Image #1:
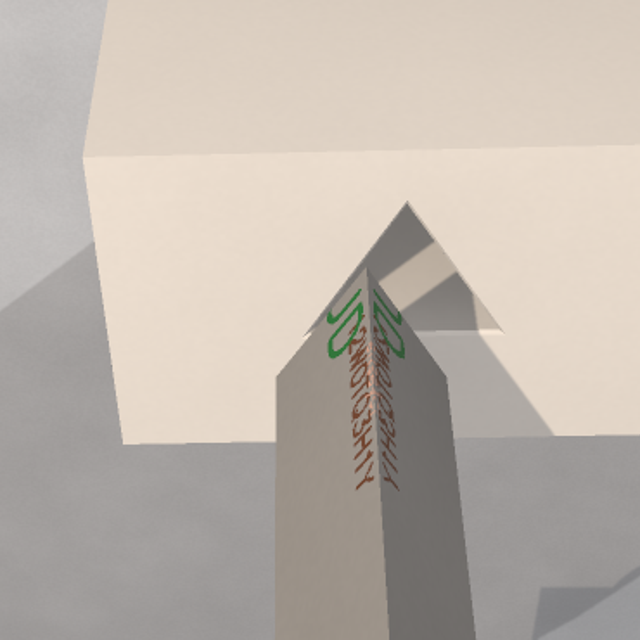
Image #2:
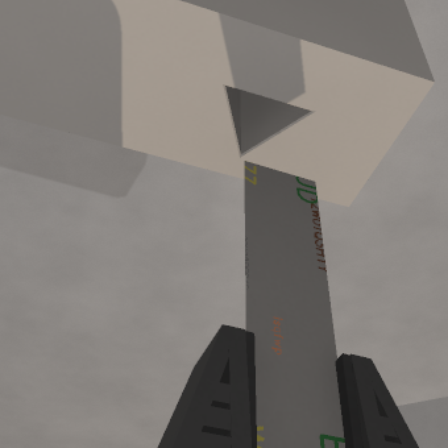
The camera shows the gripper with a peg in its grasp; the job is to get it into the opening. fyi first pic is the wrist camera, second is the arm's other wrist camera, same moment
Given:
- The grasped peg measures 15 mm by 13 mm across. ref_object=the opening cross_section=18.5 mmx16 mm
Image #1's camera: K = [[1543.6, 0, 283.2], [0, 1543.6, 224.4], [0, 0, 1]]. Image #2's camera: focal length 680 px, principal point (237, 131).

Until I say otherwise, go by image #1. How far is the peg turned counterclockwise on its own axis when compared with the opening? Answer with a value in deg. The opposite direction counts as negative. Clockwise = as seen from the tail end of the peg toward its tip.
-2
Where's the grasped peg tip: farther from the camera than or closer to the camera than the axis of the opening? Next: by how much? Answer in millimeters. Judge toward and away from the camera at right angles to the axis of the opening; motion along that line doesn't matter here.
closer, 6.1 mm
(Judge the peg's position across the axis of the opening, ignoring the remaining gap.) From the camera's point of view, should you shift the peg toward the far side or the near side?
The far side
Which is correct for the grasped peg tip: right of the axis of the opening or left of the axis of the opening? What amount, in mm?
left, 4.1 mm
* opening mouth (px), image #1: (404, 293)
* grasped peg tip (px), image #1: (363, 341)
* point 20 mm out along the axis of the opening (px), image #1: (418, 453)
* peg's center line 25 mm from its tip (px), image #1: (376, 580)
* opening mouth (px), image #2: (259, 119)
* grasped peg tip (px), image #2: (271, 186)
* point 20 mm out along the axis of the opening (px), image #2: (262, 189)
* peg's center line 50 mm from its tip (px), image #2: (284, 438)
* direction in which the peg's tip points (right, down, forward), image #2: [0.00, -0.65, 0.76]
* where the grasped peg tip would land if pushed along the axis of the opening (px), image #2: (269, 144)
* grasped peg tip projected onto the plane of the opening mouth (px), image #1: (357, 248)
